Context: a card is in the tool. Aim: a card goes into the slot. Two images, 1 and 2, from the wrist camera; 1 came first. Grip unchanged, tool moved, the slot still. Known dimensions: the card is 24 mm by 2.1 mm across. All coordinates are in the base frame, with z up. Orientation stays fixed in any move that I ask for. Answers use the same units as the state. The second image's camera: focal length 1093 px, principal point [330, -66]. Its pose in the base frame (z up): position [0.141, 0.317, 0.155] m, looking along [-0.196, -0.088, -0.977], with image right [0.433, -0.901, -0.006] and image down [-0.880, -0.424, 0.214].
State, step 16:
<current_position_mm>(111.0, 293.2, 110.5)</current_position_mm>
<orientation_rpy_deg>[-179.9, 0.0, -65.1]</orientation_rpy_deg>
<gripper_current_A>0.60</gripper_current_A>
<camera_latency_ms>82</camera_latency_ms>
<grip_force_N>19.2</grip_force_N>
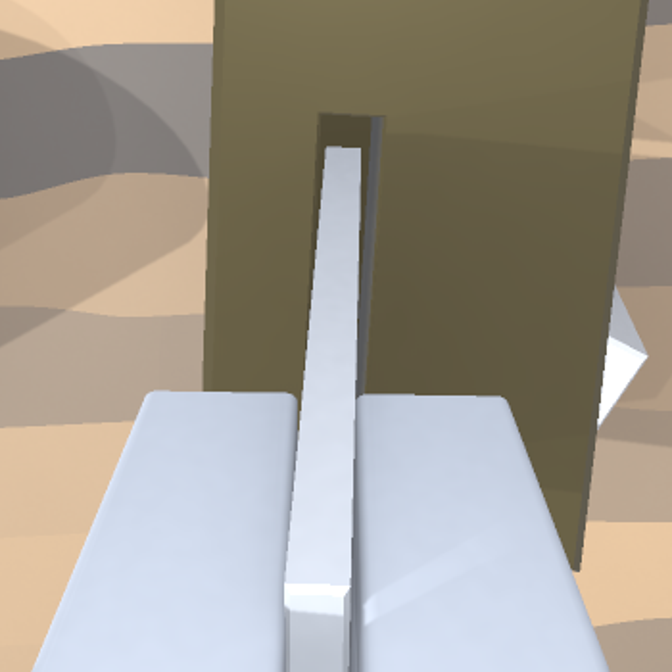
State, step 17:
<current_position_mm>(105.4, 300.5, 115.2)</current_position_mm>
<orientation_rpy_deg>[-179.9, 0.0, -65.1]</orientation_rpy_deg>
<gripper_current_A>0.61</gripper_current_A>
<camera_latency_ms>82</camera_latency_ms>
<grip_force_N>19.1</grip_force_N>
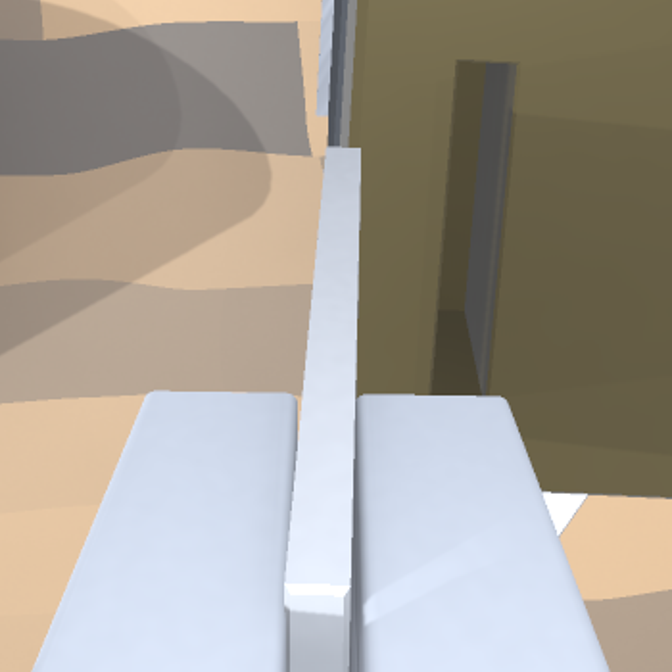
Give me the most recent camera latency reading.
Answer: 82 ms

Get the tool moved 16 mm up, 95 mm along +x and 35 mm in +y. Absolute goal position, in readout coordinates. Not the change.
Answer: (200.4, 335.5, 131.2)
